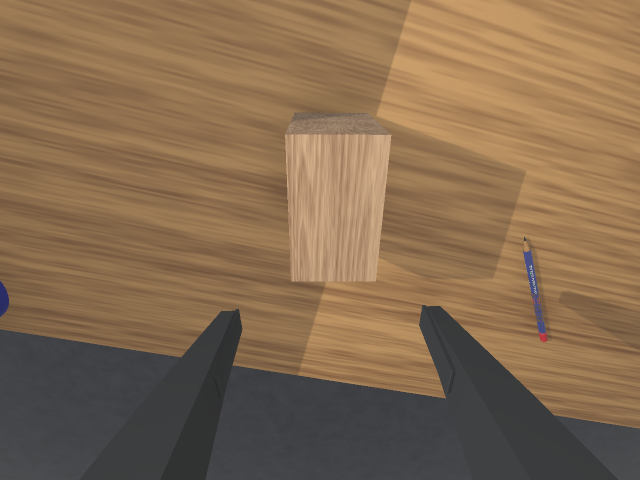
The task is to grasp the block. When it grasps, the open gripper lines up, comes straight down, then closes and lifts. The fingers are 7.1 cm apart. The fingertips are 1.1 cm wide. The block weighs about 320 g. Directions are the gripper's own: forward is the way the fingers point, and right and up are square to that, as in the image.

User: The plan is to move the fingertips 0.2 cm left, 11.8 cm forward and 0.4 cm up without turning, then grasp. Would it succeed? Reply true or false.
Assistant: false
